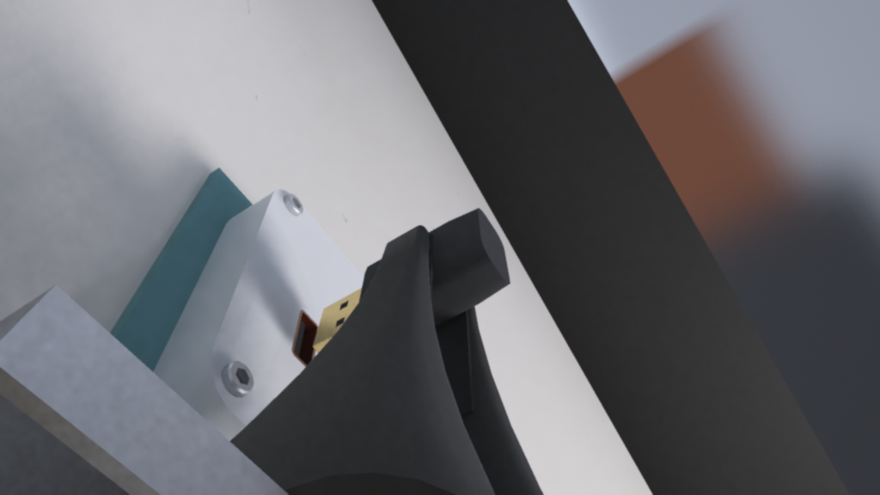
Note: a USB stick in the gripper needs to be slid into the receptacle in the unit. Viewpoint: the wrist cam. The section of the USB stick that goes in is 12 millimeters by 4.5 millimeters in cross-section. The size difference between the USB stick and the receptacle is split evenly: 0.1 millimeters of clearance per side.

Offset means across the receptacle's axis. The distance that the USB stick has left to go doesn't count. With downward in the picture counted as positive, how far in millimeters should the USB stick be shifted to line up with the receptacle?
-1.1 mm

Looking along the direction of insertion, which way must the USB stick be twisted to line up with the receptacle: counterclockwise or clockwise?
counterclockwise

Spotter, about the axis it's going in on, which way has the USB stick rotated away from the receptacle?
Clockwise

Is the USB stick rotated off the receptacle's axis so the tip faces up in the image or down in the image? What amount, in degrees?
Up, 1 degree

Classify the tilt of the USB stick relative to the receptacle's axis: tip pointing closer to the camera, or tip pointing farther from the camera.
Farther
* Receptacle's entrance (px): (306, 339)
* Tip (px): (324, 335)
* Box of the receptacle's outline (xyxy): [293, 311, 317, 368]
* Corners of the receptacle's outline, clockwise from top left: (302, 311), (317, 327), (310, 368), (293, 352)

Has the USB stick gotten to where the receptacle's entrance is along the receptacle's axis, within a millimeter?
No
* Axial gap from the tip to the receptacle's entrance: 4.1 mm
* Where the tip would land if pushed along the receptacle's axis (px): (307, 344)
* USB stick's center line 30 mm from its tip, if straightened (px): (461, 258)
